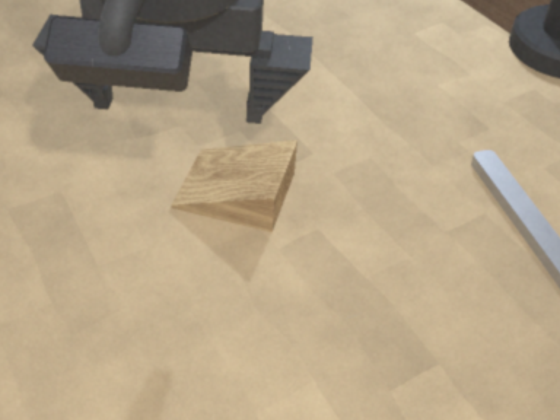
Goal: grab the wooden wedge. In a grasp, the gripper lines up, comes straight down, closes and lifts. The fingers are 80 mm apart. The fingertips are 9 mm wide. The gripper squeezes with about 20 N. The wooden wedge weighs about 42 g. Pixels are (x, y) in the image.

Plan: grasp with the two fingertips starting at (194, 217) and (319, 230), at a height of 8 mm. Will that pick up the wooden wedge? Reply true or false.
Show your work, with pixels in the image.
Way in: clear.
The fingers overlap it by 23 mm from their tips.
They meet a corner or a slope.
That's too steep for friction to hold.
Answer: false
